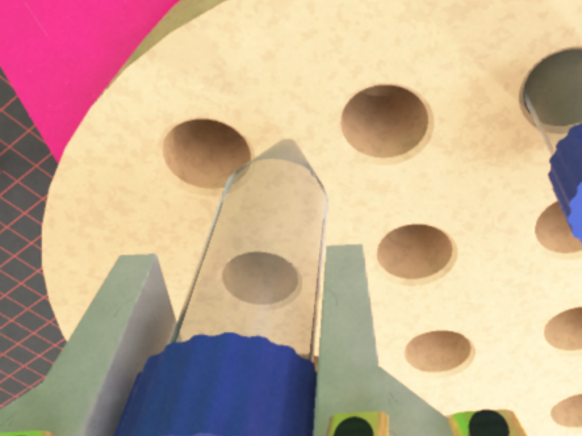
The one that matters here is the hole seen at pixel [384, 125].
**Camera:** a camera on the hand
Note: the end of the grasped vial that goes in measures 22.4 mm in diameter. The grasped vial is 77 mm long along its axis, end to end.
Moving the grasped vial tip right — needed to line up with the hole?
yes

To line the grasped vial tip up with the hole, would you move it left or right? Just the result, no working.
right

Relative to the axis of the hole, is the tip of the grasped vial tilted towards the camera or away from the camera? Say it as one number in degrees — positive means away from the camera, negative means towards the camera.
1

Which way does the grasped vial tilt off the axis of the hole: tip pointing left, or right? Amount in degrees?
right, 1°

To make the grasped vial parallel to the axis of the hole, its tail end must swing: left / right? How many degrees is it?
right, 1°
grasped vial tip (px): (287, 147)
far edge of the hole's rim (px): (381, 161)
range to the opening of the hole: 15.1 cm
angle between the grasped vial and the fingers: 1°
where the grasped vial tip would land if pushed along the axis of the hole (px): (291, 126)
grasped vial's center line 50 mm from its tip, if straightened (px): (254, 323)
